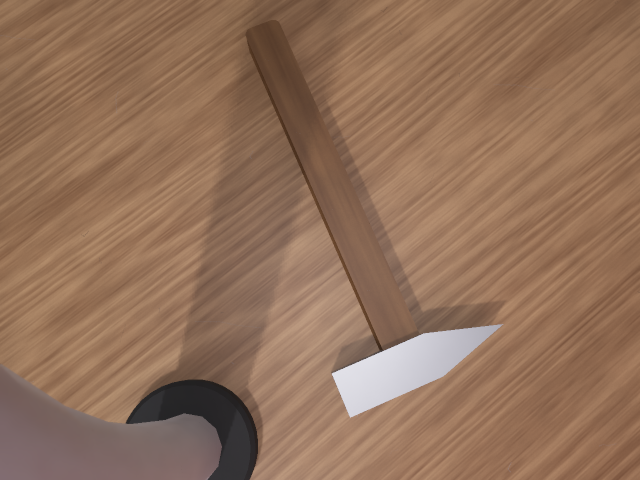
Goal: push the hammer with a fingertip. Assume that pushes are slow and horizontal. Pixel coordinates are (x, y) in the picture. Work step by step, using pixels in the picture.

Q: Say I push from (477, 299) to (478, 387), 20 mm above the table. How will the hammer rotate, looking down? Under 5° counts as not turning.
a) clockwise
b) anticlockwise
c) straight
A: Center of mass: (393, 341)
Looking along the push, its line passes 56 mm left of the center of mass.
Pushing on the left turns it clockwise.
Answer: a
